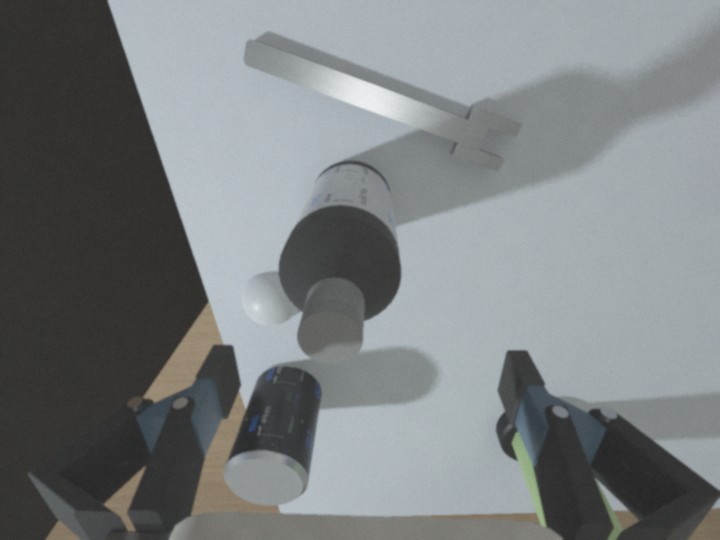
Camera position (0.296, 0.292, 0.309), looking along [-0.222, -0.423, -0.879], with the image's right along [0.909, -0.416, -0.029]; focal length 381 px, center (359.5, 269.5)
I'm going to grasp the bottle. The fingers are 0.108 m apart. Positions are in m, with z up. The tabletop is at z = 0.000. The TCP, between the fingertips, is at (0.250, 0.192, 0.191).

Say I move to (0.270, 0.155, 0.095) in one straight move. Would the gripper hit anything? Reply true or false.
true

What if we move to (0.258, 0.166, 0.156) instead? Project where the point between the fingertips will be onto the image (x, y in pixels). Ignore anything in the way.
(403, 350)

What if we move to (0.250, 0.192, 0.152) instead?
(369, 313)

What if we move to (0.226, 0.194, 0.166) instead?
(321, 342)

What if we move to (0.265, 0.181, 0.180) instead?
(408, 358)
